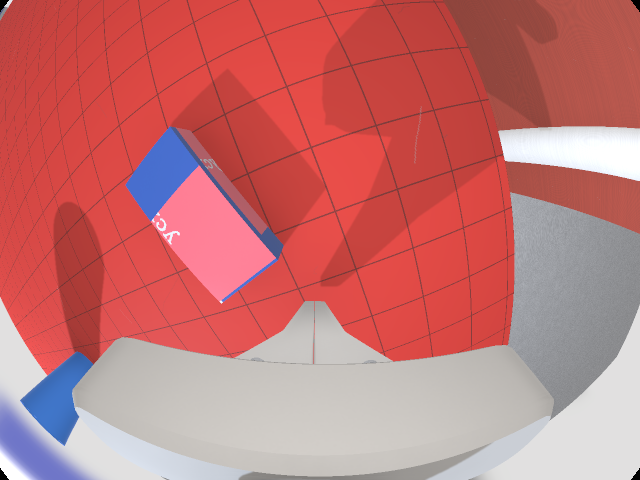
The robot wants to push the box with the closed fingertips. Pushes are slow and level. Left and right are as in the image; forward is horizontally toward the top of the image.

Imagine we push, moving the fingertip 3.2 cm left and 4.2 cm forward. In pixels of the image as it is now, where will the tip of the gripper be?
(250, 232)

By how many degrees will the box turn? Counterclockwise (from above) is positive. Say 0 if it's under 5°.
7
